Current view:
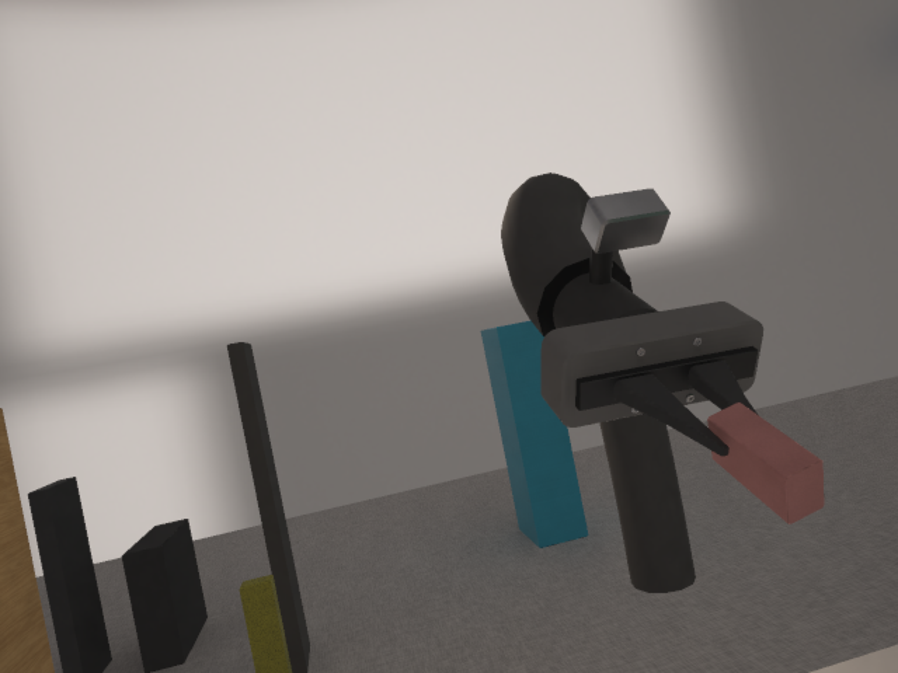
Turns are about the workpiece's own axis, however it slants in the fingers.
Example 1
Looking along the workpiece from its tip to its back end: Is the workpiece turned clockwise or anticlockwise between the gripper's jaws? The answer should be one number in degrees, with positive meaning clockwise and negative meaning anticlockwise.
-14.2
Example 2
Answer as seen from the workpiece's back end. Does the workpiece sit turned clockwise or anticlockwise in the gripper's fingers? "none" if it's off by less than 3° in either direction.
clockwise
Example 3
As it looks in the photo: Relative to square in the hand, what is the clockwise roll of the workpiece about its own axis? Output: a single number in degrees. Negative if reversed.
-14.2
